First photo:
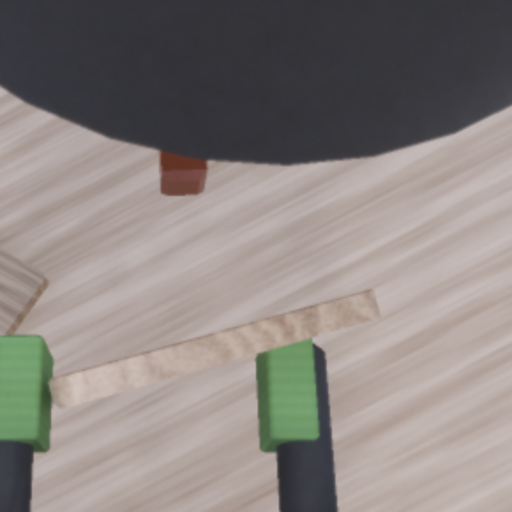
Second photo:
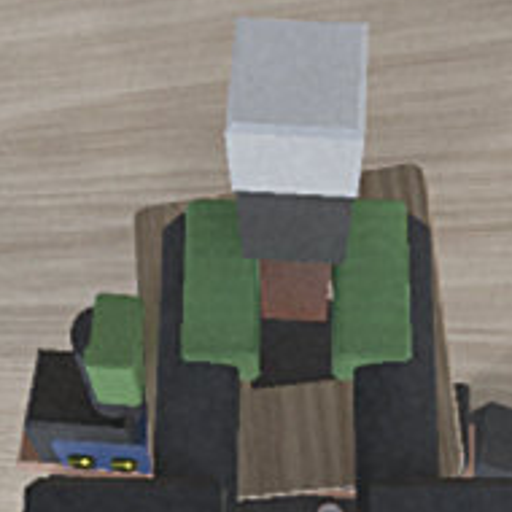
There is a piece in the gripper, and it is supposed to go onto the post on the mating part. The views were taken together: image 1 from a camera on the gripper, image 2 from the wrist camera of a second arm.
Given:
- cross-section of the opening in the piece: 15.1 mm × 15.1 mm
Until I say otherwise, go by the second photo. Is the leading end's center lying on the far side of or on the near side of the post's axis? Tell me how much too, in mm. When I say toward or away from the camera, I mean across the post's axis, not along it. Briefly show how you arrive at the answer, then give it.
The second photo: leading end at (287, 334), post at (295, 293)
The first photo: leading end at (183, 341), post at (183, 188)
Let g be the gap along the axis, d the offset away from the second photo's camera, and s the offset to the right in the second photo
s ≈ -1.2 mm
In the second photo it looks 6.2 mm out along the axis: 0.34 g - 0.94 d - 0.01 s = 6.2
In the first photo it looks 24.6 mm out along the axis: 0.89 g + 0.45 d + 0.07 s = 24.6
Solving: g = 26.3 mm, d = 2.9 mm
So: 2.9 mm to the far side
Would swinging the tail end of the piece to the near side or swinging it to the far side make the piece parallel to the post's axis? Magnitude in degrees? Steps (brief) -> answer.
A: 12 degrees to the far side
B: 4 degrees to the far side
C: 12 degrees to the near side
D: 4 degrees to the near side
Leading end at (287, 334)
10 mm back along its center line: (302, 340)
If it were straight, that would be at (287, 353)
The difference has a component of 12.3 px to the far side
At about 6.0 px/mm, that's 12.3 / 6.0 = 2.1 mm
Its tail end leans asin(2.1 / 10) = 12° that way, so its leading end points to the near side
So: C
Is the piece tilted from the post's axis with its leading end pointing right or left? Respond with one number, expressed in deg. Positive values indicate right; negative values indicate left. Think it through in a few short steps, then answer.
Leading end at (287, 334)
10 mm back along its center line: (302, 340)
If it were straight, that would be at (287, 353)
The difference has a component of 15.0 px right
At about 6.26 px/mm, that's 15.0 / 6.26 = 2.4 mm
Its tail end leans asin(2.4 / 10) = 14° that way, so its leading end points left
So: -14
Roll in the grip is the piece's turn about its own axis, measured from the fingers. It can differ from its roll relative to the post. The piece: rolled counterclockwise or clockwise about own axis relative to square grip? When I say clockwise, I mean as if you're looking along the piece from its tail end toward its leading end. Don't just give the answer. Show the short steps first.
Across its leading end, its midline runs from (271, 185) to (303, 493)
Square in the fingers, that would run from (299, 183) to (274, 493)
So it's rolled about 11° clockwise
So: clockwise
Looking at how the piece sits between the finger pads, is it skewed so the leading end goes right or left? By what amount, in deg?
15 degrees left
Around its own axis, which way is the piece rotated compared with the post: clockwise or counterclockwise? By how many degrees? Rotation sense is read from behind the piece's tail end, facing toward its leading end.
8 degrees clockwise
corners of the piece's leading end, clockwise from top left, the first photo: (45, 380), (51, 377), (379, 286), (263, 320)
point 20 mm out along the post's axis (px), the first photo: (190, 300)
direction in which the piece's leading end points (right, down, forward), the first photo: [-0.27, -0.96, -0.05]
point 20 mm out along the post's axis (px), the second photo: (295, 341)
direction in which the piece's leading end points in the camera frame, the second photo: [-0.23, -0.15, -0.96]
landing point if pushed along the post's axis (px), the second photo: (286, 271)
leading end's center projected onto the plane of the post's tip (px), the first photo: (175, 196)
